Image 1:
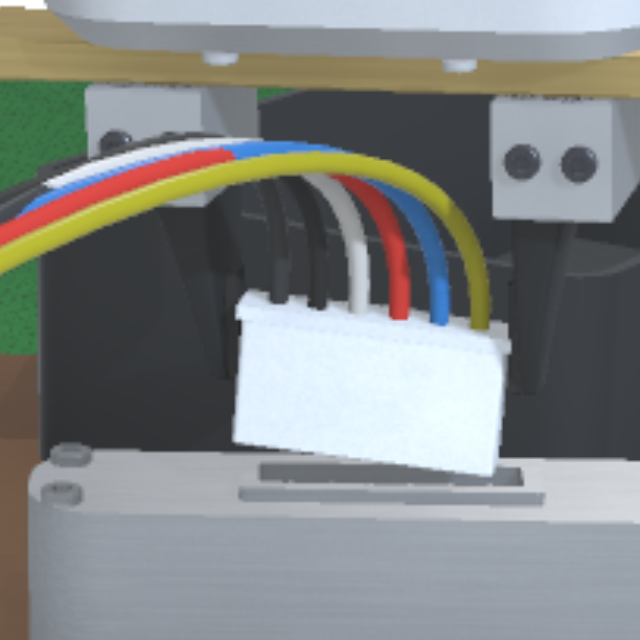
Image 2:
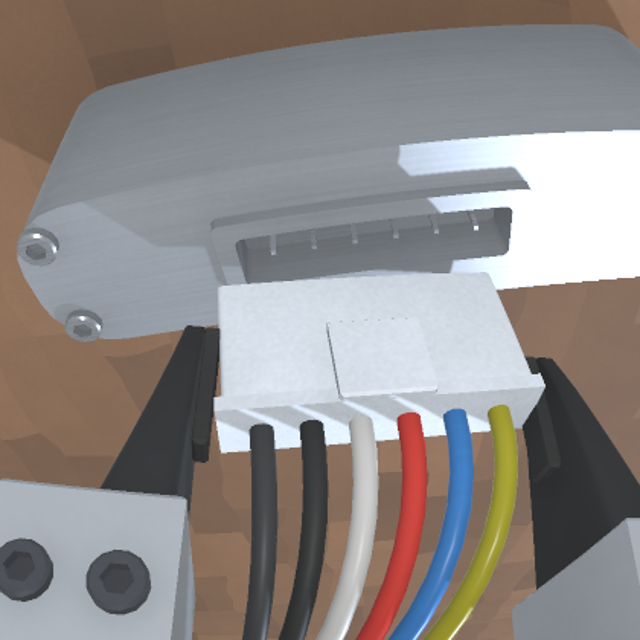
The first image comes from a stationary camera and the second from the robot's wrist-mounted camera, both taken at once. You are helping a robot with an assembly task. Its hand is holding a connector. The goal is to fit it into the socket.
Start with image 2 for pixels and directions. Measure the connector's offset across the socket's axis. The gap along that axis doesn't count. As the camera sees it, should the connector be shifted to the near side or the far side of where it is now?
the near side
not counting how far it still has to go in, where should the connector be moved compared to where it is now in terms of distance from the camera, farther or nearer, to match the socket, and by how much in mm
nearer, 4.6 mm
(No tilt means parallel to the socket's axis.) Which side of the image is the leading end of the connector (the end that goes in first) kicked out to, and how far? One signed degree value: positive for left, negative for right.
4°
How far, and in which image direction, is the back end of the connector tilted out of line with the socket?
4° to the right
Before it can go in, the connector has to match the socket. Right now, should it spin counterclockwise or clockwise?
counterclockwise
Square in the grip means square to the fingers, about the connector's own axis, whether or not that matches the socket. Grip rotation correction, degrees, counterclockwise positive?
-6°
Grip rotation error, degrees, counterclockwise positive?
+6°
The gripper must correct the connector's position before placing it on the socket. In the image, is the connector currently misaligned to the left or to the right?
To the left
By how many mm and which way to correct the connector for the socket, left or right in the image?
4.3 mm right
